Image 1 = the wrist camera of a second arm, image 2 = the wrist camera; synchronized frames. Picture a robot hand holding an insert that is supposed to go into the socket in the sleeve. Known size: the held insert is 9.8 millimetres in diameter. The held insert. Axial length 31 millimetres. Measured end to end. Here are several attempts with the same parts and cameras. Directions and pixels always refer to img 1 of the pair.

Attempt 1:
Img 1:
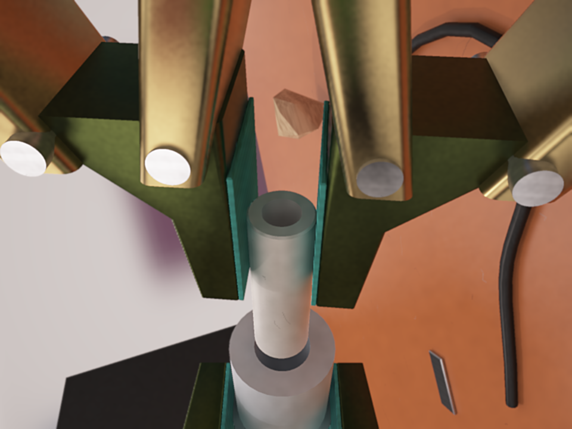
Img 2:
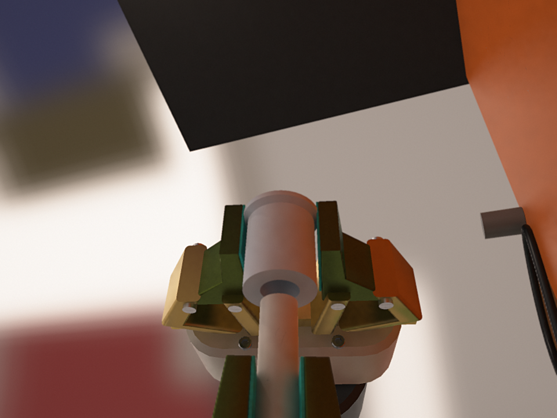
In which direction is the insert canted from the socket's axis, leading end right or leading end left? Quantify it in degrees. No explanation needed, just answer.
0 deg
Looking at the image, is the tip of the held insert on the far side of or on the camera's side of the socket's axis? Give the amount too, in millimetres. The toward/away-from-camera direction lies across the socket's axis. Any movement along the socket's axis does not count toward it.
0.1 mm to the far side
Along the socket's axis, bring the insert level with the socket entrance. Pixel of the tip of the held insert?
[281, 344]

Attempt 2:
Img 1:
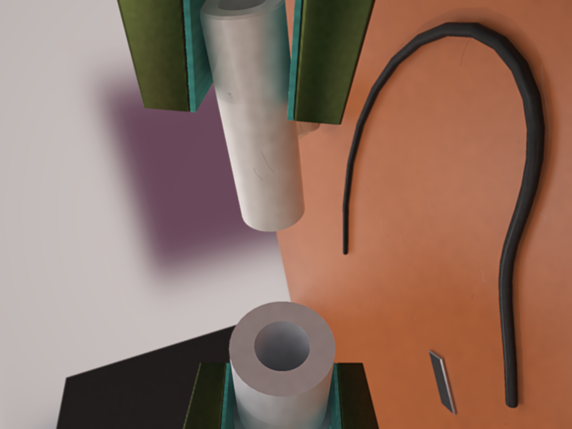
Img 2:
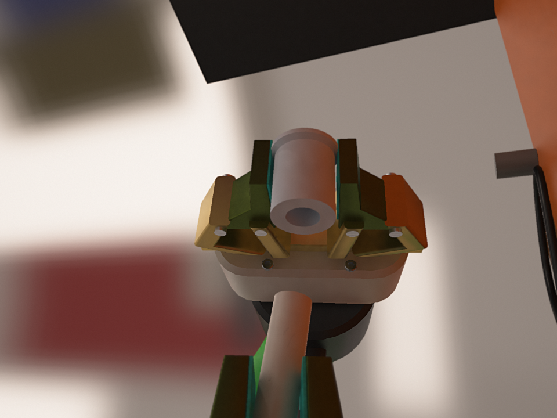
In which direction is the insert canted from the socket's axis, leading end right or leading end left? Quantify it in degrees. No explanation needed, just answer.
6 deg right
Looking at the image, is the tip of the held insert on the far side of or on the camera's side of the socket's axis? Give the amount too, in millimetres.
6.1 mm to the far side
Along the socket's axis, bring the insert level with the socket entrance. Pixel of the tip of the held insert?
[275, 317]

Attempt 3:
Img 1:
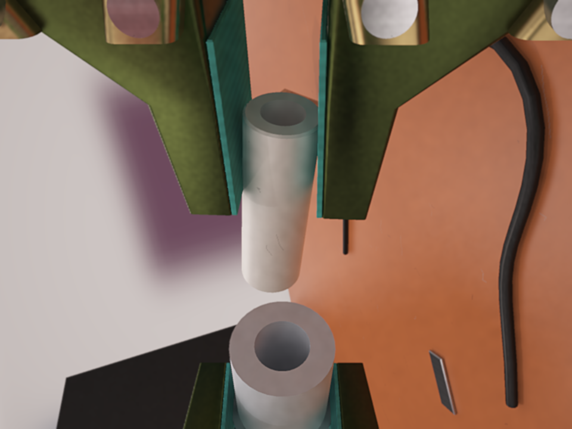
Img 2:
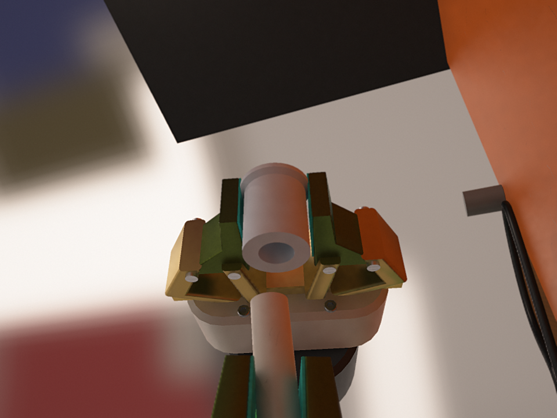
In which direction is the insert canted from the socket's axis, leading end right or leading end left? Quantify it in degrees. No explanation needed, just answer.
4 deg left
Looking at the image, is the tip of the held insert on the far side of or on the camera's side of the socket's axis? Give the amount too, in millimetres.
3.9 mm to the far side
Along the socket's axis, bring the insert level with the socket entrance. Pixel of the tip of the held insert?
[272, 327]

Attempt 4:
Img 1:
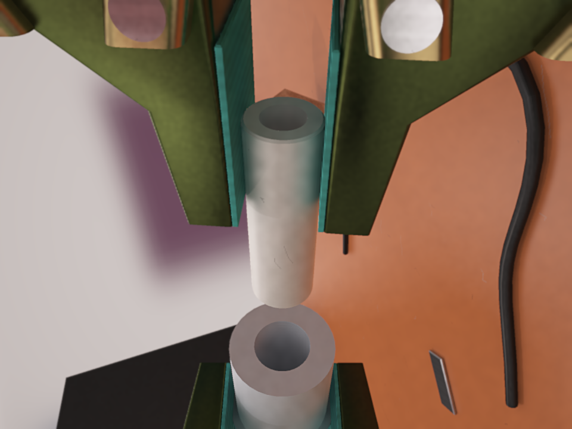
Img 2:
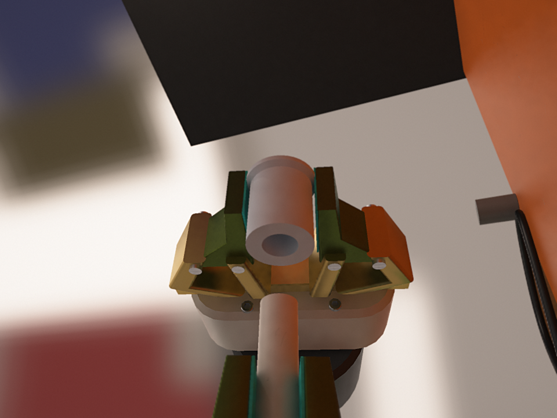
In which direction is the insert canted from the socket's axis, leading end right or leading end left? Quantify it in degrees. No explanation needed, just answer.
0 deg
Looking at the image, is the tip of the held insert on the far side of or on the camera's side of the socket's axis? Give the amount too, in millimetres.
0.0 mm
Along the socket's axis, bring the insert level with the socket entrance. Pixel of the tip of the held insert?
[282, 345]

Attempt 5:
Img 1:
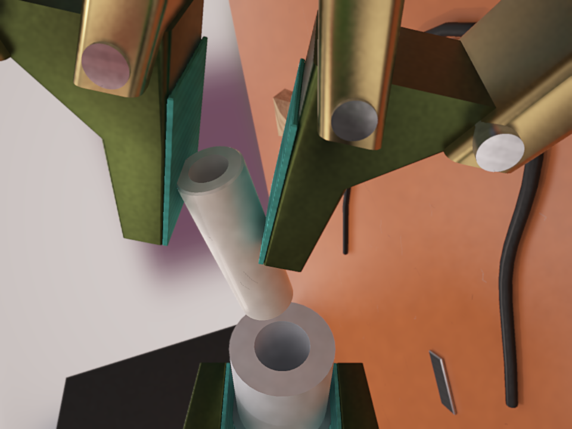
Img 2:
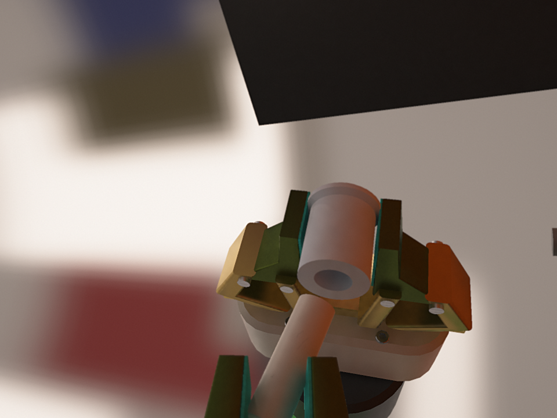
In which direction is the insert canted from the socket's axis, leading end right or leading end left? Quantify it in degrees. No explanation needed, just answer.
13 deg right
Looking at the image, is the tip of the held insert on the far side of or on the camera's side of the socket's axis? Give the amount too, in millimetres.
3.9 mm to the far side
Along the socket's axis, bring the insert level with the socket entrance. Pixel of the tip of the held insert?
[267, 327]

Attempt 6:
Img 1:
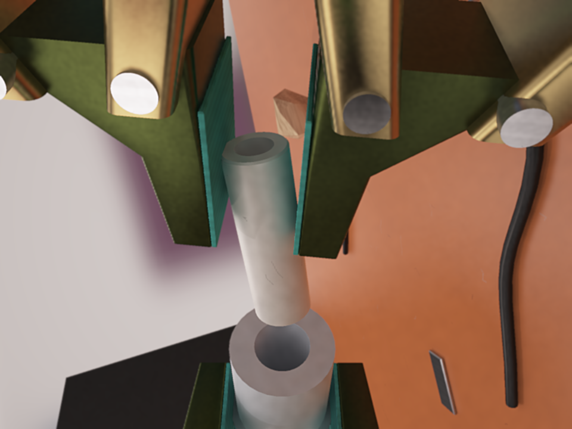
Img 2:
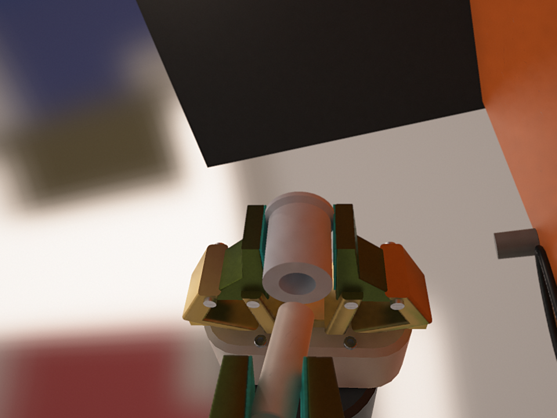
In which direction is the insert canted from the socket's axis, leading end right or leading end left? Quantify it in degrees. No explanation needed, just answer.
8 deg right
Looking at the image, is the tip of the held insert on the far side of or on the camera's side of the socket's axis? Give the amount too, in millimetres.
1.5 mm to the far side
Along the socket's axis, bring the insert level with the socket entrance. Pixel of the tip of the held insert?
[282, 338]
